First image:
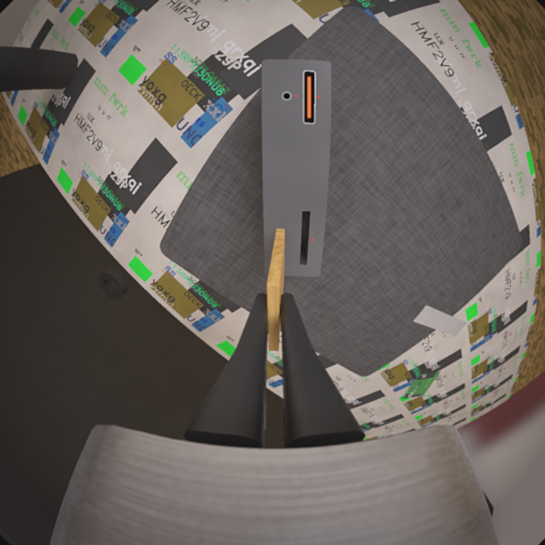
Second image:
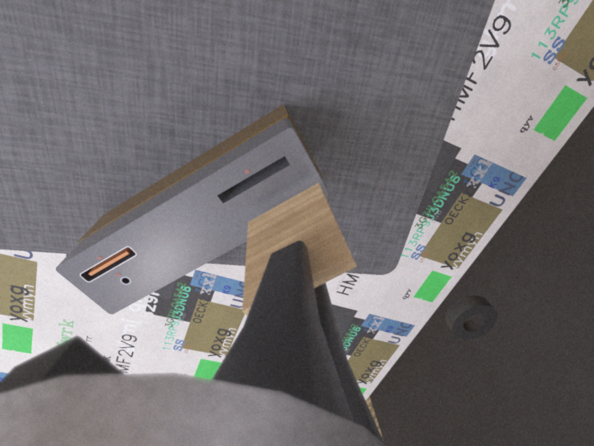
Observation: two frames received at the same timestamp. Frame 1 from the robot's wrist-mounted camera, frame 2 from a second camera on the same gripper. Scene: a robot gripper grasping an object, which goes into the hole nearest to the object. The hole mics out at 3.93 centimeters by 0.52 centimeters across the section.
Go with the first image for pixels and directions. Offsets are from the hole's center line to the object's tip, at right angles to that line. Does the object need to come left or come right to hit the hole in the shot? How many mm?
Right, 16.0 mm

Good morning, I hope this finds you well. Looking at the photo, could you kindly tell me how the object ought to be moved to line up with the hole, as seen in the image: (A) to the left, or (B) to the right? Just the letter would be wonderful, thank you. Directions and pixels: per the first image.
B

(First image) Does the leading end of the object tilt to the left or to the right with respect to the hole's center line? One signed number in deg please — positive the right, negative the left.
0

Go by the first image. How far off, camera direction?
7.8 mm too far from the camera.

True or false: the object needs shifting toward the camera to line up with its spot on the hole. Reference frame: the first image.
True

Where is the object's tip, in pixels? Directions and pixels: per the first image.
(280, 256)

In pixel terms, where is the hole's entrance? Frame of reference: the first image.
(304, 239)

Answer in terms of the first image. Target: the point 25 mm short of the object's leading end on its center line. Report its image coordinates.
(278, 277)

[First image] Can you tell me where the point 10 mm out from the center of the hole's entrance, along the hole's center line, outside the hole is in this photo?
(305, 245)

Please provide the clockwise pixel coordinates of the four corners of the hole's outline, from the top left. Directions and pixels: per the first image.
(302, 211), (310, 211), (306, 264), (299, 264)

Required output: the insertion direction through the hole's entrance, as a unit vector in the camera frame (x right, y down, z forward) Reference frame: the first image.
[0.07, -0.52, 0.85]

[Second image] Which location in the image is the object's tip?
(285, 206)

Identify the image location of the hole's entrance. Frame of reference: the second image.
(253, 180)

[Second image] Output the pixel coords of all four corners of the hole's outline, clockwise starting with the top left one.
(217, 195), (284, 155), (290, 164), (223, 203)

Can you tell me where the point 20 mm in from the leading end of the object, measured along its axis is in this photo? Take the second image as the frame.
(288, 226)

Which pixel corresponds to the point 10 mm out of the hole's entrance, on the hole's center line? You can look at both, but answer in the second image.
(252, 187)

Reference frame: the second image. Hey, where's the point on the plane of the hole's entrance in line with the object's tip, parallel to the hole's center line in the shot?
(283, 197)

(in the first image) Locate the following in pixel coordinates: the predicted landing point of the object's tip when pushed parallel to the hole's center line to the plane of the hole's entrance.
(281, 249)

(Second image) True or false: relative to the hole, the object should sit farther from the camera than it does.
False

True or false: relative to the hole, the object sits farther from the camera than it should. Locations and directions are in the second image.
True
